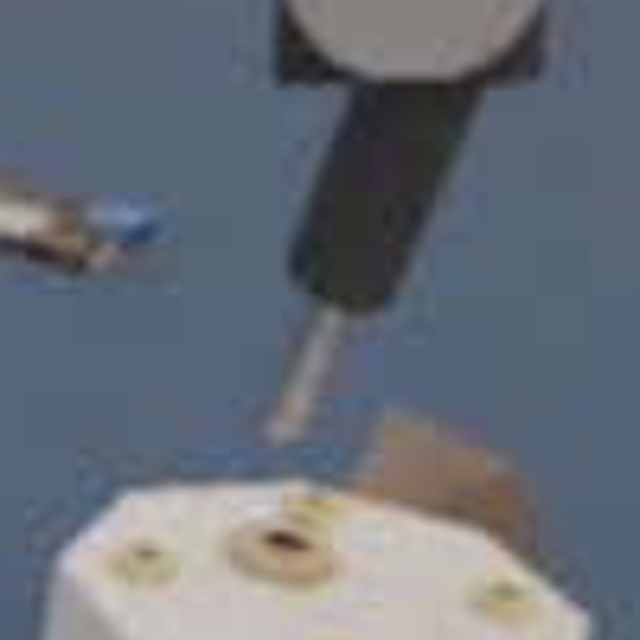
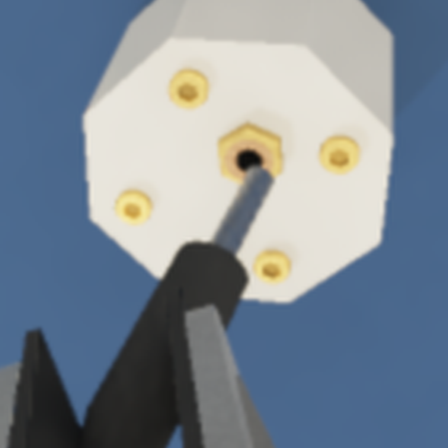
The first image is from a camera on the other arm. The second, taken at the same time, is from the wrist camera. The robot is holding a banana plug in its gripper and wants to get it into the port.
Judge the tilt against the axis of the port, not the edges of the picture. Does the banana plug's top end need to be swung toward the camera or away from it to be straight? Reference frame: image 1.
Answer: The top end needs to be swung away from the camera.
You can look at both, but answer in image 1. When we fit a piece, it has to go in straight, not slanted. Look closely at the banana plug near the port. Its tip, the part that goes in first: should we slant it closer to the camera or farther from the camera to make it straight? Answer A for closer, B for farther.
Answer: A
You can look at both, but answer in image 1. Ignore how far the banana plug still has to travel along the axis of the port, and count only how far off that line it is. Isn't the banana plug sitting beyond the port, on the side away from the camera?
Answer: Yes
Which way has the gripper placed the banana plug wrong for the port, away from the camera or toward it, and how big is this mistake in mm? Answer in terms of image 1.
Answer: Away from the camera, 3.4 mm.
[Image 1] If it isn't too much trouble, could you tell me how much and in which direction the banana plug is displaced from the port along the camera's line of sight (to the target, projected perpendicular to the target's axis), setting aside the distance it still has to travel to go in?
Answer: 3.4 mm away from the camera
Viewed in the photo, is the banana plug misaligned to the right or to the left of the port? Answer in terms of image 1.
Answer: Left
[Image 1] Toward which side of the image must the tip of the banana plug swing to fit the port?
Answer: Right
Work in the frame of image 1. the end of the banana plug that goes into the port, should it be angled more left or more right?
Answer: right
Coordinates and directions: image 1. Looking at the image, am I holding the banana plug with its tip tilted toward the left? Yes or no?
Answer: Yes
